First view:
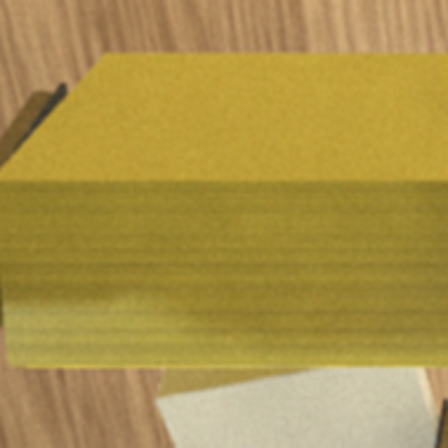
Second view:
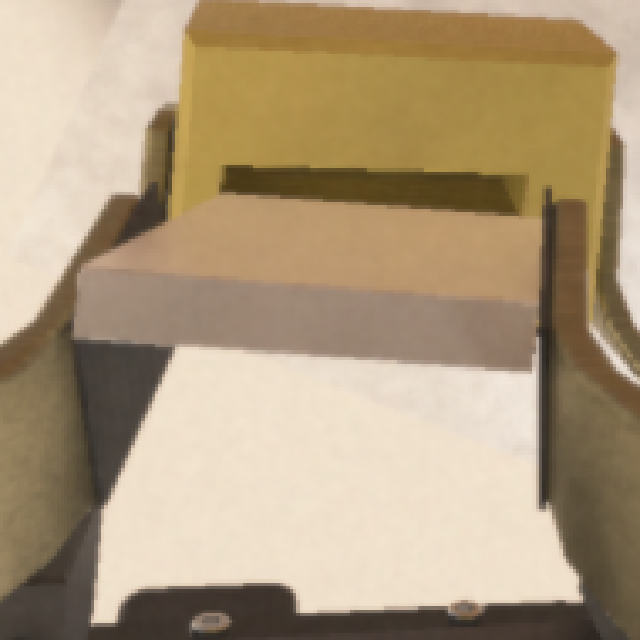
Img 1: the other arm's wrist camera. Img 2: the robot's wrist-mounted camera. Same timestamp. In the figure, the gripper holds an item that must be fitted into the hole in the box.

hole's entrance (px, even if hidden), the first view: (281, 276)
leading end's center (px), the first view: (283, 358)
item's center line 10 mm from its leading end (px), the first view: (304, 413)
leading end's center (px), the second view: (382, 231)
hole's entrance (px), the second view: (376, 194)
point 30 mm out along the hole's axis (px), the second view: (395, 302)
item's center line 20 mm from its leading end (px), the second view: (348, 271)
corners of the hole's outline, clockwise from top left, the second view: (221, 165), (527, 174), (523, 221), (217, 215)
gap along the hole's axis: 11.8 mm
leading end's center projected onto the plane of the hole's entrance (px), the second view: (376, 194)
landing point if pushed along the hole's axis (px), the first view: (281, 276)

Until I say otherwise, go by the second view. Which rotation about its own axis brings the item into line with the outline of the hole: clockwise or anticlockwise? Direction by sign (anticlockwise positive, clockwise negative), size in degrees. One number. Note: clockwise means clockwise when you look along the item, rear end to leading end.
0

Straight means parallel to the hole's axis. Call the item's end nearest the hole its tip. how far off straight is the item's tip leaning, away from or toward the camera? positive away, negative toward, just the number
+12°

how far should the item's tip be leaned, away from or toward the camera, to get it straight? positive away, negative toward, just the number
-12°

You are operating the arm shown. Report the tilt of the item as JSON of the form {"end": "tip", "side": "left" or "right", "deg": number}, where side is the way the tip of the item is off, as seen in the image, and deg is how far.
{"end": "tip", "side": "right", "deg": 10}

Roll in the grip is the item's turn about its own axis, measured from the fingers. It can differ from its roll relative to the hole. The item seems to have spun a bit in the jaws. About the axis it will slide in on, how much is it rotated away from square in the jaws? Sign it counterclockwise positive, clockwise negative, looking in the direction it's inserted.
-4°

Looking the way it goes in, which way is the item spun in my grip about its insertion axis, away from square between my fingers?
Clockwise

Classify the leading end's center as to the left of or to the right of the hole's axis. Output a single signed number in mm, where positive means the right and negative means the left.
0.0

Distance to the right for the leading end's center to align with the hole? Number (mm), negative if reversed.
0.0
